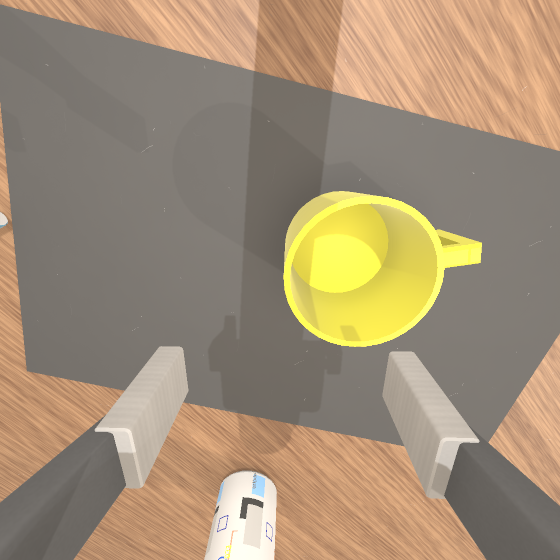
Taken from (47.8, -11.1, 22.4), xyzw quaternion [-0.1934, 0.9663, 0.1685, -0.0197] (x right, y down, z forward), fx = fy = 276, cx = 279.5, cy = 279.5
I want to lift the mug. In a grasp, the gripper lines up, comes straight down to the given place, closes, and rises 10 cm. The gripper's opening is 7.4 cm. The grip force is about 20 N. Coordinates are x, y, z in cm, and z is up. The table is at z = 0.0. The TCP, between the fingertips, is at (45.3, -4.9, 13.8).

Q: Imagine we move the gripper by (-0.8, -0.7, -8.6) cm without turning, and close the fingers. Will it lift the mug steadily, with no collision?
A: Yes.
